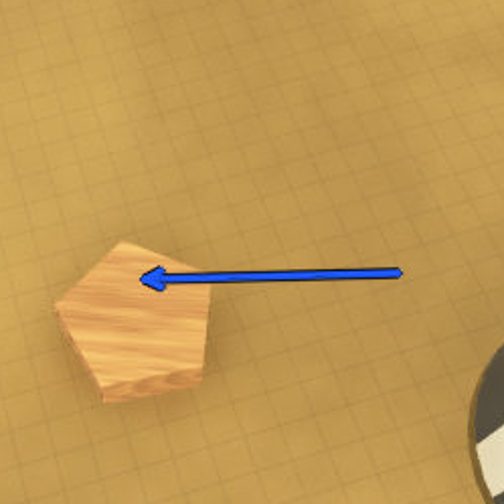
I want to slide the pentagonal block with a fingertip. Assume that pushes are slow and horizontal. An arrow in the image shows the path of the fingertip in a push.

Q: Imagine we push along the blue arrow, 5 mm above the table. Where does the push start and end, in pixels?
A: From (397, 273) to (145, 279)

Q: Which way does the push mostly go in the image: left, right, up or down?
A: left

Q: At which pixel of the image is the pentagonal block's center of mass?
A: (139, 324)

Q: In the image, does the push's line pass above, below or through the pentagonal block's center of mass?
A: Above it

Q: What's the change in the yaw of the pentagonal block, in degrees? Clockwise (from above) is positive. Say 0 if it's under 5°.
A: -48
